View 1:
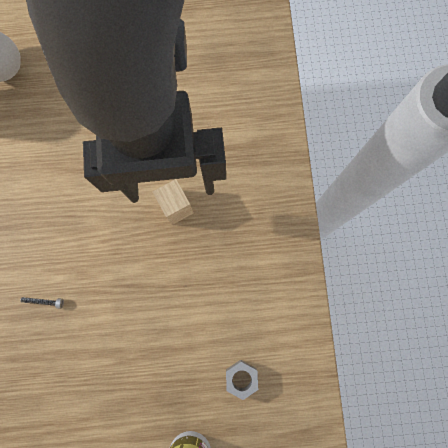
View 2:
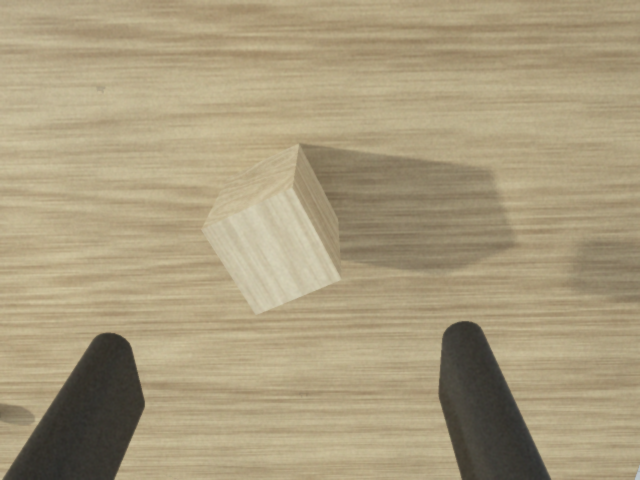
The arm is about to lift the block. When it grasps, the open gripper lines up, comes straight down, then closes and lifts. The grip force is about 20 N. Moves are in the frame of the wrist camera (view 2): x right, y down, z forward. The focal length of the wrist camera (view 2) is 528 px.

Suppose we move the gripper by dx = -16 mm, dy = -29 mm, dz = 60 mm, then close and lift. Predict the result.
It's held firmly, and lifts cleanly.
